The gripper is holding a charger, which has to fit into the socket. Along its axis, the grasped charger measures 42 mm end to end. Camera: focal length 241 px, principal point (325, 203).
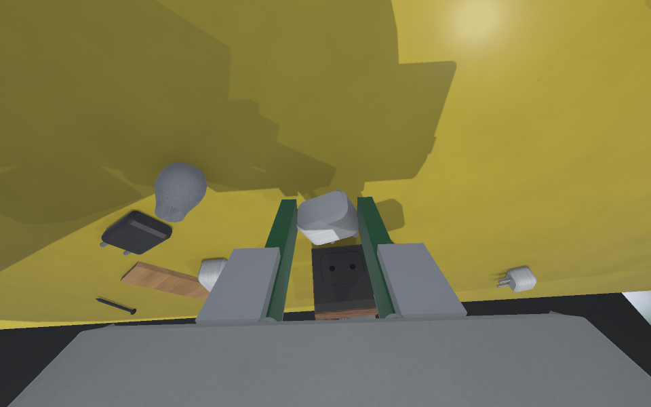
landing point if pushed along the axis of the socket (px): (342, 267)
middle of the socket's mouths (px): (342, 267)
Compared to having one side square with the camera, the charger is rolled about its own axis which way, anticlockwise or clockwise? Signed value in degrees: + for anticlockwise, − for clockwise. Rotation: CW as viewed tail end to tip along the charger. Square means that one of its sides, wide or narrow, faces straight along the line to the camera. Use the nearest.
-29.0
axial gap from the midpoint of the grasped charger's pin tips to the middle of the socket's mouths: 48.4 mm
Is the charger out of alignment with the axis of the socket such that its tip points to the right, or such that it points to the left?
right
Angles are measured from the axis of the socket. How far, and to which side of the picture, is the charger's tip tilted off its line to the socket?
24.0° to the right
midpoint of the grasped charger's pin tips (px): (344, 238)
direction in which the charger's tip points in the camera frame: [0.44, 0.57, 0.70]
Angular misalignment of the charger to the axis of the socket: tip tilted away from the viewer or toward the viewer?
away
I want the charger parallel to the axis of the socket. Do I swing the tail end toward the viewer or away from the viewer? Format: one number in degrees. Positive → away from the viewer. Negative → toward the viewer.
4.5
